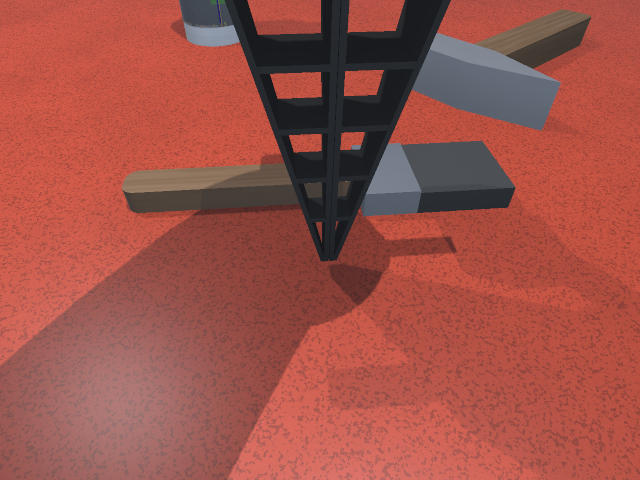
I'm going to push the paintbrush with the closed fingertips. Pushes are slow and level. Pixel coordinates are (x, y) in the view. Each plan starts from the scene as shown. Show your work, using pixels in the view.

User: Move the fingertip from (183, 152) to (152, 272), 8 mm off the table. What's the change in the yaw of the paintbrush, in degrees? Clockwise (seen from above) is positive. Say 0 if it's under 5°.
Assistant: Center of mass: (350, 179)
Looking along the push, its line passes 85 mm right of the center of mass.
Pushing on the right turns it counterclockwise.
Answer: -31

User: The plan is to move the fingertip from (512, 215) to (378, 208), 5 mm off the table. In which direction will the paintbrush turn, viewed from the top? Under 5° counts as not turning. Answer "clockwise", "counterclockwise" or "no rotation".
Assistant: Center of mass: (350, 179)
Looking along the push, its line passes 20 mm left of the center of mass.
The fingertip meets that side 80° from head-on, so it slides along it, and the force ends up near the center of mass.
Answer: no rotation

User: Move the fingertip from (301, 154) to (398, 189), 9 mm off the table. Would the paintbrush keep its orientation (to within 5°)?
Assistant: Center of mass: (350, 179)
Looking along the push, its line passes 2 mm left of the center of mass.
That leaves almost no lever to turn it.
Answer: Yes.

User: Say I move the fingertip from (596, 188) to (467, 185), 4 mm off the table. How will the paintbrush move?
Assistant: Center of mass: (350, 179)
Looking along the push, its line passes 1 mm right of the center of mass.
That leaves almost no lever to turn it.
Answer: It slides along with almost no turn.

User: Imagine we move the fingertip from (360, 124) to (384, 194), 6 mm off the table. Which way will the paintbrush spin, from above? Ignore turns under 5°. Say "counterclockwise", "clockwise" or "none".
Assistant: Center of mass: (350, 179)
Looking along the push, its line passes 14 mm left of the center of mass.
Pushing on the left turns it clockwise.
Answer: clockwise

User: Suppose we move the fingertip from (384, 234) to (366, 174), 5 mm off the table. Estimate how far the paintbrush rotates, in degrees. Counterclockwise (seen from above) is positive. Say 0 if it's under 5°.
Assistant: Center of mass: (350, 179)
Looking along the push, its line passes 9 mm right of the center of mass.
Pushing on the right turns it counterclockwise.
Answer: 15

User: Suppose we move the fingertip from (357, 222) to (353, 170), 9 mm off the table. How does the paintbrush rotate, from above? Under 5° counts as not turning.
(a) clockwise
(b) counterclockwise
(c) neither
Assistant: Center of mass: (350, 179)
Looking along the push, its line passes 1 mm right of the center of mass.
That leaves almost no lever to turn it.
Answer: c
